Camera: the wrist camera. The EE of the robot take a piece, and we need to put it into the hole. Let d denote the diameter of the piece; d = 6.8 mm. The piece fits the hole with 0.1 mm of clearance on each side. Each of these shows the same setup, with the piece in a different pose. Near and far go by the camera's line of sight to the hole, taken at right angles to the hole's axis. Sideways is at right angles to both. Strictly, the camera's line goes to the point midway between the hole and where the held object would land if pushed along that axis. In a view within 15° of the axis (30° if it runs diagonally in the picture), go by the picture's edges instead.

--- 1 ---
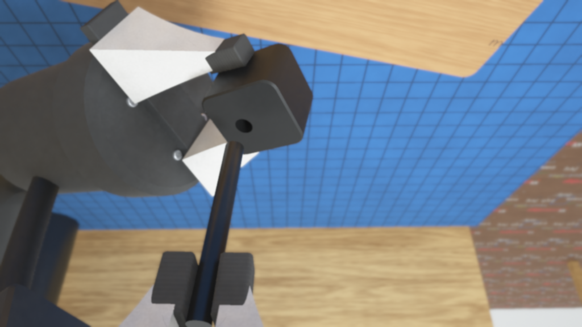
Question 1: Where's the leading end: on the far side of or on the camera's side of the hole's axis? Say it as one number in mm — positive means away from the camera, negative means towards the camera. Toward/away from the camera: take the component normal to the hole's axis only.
-2.9
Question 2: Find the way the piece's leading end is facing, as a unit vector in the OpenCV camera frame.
[0.05, -0.75, 0.66]
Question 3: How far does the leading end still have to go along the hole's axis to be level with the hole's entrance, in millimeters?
15.1 mm

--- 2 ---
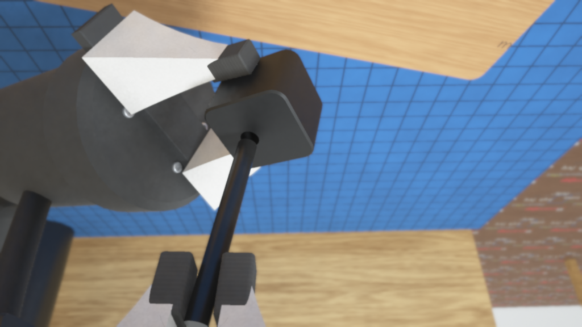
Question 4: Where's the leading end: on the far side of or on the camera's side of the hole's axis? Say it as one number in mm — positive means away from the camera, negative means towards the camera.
0.0
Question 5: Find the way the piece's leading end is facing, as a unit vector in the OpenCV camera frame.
[0.14, -0.76, 0.63]
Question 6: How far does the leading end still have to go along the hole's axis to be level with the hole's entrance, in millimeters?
3.6 mm

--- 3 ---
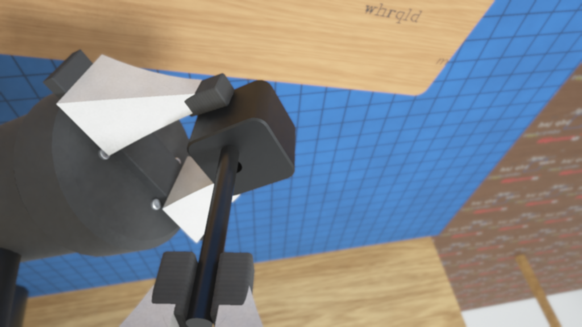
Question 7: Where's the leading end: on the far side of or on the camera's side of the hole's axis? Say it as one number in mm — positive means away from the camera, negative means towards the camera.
-6.9
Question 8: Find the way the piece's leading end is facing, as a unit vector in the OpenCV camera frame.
[0.02, -0.71, 0.70]
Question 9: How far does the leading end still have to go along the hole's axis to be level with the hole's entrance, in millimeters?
0.4 mm

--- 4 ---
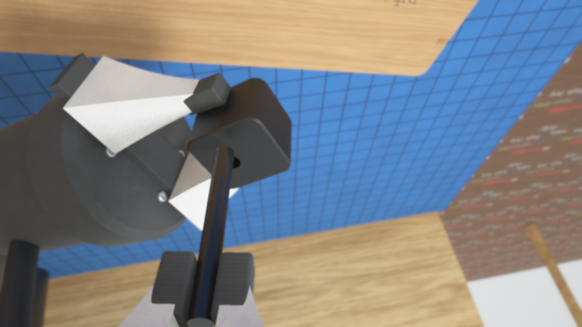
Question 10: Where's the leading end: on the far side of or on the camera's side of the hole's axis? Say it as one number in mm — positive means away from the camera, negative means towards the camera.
-11.4
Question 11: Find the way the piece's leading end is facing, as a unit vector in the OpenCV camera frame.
[-0.02, -0.71, 0.71]
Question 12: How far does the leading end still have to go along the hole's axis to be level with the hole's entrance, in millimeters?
6.8 mm

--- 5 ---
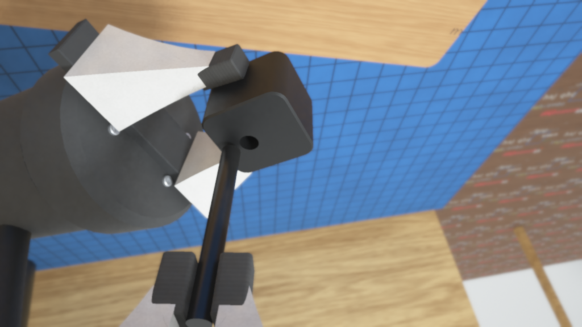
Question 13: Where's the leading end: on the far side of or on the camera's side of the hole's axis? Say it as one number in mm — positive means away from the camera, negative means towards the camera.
3.7
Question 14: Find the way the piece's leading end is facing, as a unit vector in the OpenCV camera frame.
[0.03, -0.72, 0.70]
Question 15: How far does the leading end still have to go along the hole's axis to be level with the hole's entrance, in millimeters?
2.1 mm

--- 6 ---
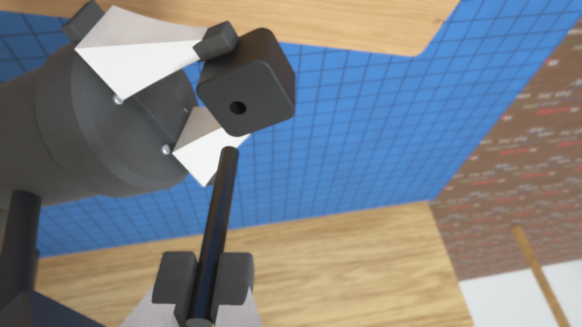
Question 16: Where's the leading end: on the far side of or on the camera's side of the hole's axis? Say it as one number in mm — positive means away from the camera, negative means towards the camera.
0.0
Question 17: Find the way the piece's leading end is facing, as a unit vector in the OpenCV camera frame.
[0.02, -0.71, 0.70]
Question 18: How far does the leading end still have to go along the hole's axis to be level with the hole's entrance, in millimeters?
26.3 mm
